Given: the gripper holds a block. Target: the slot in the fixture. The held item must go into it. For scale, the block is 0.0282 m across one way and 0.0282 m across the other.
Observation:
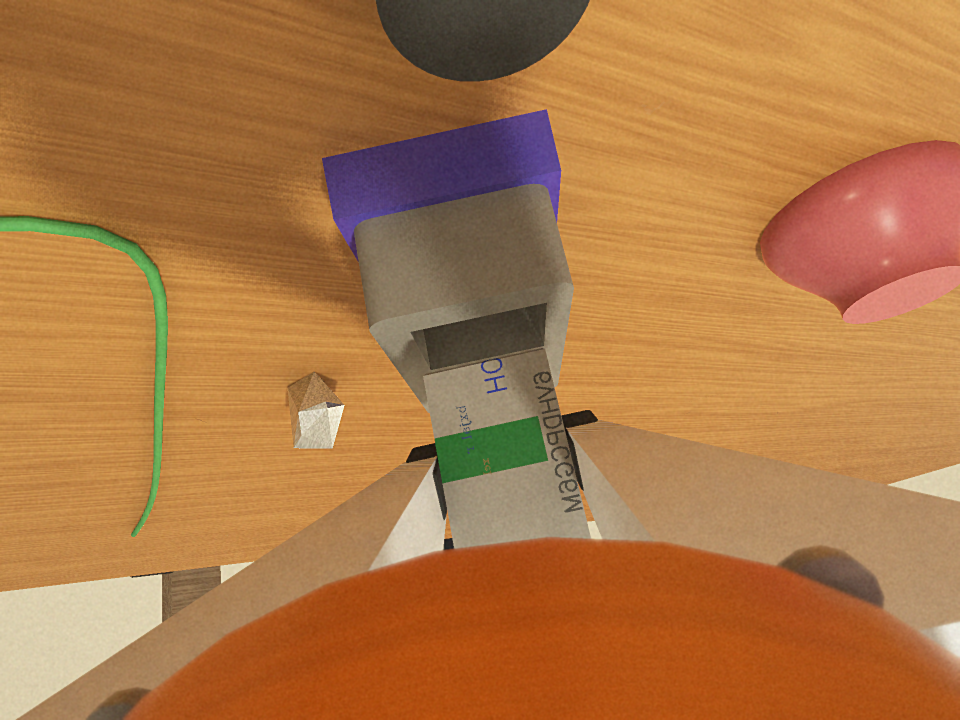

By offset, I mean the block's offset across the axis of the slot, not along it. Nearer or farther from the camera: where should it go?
farther
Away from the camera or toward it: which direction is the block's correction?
Away from the camera.
